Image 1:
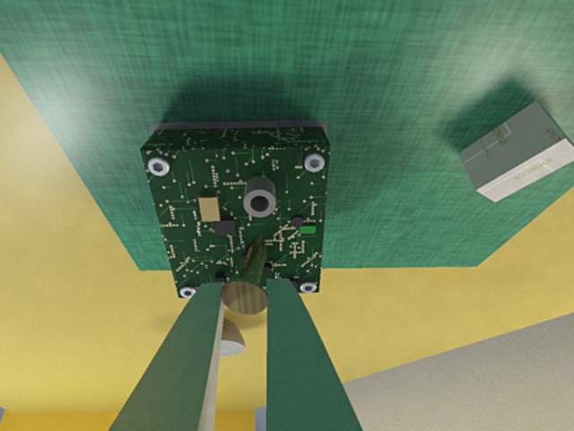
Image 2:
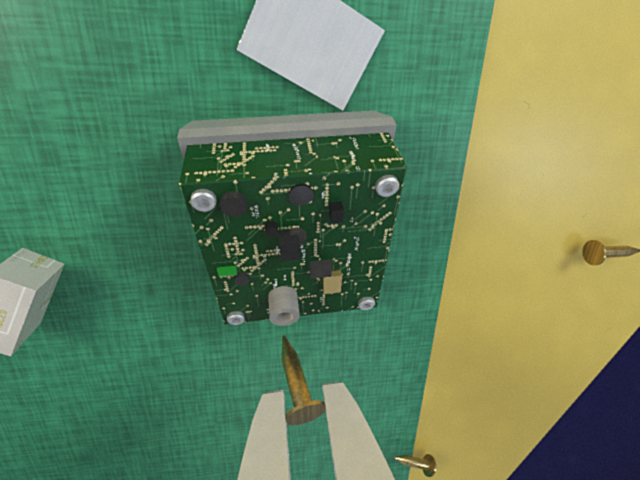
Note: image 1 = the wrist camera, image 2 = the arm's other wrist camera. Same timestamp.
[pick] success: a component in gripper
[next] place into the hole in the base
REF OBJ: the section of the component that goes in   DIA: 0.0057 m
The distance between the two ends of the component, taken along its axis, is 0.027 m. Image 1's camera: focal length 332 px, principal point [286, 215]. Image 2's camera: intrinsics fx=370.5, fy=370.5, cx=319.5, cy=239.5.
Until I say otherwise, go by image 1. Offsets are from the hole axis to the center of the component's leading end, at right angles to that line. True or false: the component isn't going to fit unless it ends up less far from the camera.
True

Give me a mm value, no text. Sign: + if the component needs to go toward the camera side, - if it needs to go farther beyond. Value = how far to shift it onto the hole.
5.3

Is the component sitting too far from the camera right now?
Yes

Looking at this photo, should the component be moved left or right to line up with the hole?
It should be moved left.

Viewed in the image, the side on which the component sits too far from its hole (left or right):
Right

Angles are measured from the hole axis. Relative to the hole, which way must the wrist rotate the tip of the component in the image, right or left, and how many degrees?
Left, 10 degrees

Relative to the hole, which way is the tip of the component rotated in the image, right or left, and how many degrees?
Right, 10 degrees

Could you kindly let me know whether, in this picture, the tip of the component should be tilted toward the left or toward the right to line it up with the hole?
The tip should be tilted toward the left.
